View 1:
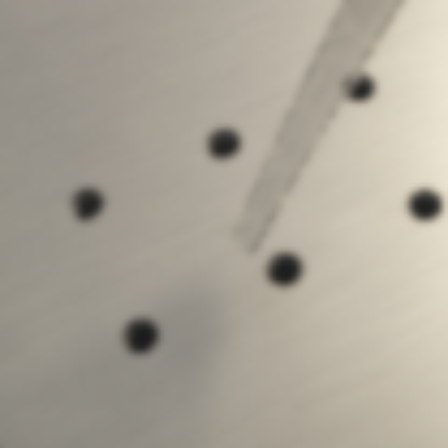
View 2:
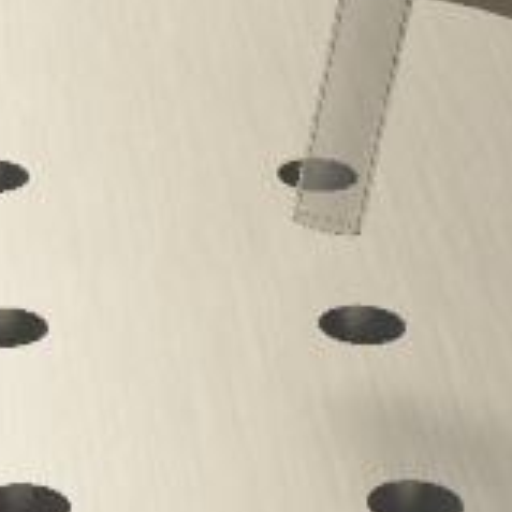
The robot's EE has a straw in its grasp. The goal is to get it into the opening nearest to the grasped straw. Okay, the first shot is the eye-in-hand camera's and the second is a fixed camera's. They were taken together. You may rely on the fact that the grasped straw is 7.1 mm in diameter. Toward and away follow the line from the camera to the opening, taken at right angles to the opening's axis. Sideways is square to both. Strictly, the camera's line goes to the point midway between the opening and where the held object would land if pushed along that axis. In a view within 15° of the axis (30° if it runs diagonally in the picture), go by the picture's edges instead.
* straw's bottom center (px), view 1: (246, 237)
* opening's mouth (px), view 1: (284, 269)
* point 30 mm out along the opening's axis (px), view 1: (272, 214)
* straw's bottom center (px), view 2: (326, 225)
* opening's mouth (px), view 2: (362, 324)
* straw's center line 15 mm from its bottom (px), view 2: (358, 77)
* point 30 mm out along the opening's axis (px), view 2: (376, 49)
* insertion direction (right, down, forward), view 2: [-0.02, 0.95, 0.32]
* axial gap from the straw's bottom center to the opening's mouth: 14 mm
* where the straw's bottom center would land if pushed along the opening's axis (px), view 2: (320, 350)
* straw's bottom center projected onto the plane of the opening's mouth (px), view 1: (253, 261)
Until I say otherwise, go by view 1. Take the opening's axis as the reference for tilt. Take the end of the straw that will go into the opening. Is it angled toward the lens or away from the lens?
Away from the lens
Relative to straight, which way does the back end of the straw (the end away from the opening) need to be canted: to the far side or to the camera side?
Far side
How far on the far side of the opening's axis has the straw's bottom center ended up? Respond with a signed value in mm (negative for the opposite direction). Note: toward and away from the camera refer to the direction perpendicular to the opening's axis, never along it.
4
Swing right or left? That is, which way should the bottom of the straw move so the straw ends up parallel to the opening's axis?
right
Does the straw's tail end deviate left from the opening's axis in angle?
no
